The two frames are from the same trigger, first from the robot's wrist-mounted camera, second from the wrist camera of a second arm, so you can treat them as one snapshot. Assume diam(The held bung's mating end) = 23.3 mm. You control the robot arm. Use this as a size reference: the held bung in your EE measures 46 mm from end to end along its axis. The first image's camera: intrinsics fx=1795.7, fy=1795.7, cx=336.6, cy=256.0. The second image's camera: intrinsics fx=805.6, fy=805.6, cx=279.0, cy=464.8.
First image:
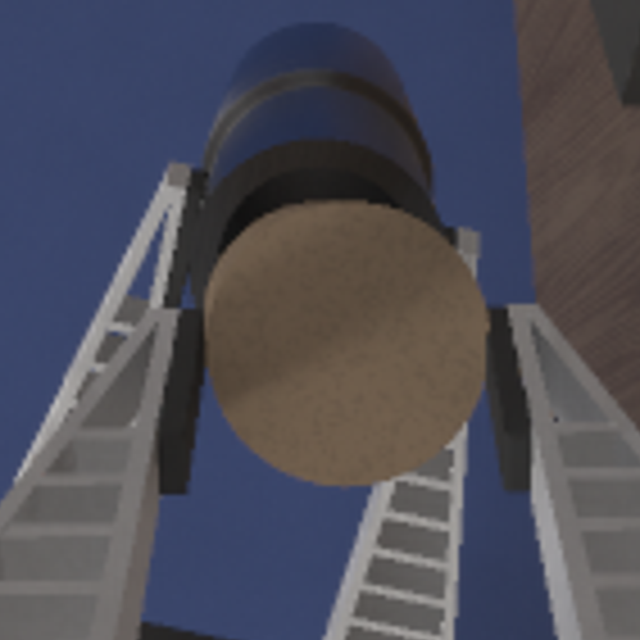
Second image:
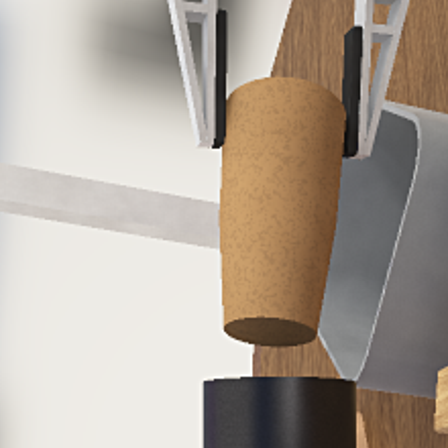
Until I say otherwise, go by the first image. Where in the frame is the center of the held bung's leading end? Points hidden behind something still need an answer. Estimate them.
[298, 299]
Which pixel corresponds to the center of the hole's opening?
[318, 267]
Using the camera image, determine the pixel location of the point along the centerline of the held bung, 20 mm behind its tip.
[317, 316]
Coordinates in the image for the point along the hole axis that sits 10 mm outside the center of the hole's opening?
[318, 287]
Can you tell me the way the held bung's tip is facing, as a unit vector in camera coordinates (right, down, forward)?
[-0.12, -0.06, 0.99]
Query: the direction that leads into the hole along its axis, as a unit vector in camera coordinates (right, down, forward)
[-0.01, -0.22, 0.98]
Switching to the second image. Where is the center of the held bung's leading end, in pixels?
[270, 332]
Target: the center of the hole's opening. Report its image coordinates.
[279, 382]
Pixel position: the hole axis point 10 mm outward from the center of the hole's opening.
[279, 331]
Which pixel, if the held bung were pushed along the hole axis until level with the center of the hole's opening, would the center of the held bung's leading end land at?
[270, 382]
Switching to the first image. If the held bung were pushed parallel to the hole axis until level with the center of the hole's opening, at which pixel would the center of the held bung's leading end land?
[299, 280]
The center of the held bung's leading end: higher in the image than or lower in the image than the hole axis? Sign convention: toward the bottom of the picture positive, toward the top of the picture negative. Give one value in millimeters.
+1.5
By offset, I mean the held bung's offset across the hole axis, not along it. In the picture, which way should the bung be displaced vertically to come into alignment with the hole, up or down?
Up
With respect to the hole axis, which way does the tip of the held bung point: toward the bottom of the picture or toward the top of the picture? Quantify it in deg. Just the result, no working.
9° down
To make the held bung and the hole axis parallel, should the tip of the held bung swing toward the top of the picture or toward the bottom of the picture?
Up
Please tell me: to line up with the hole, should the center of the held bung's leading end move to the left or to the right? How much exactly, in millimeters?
2.2 mm right
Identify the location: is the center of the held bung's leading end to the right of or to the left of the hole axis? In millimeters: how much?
2.2 mm left
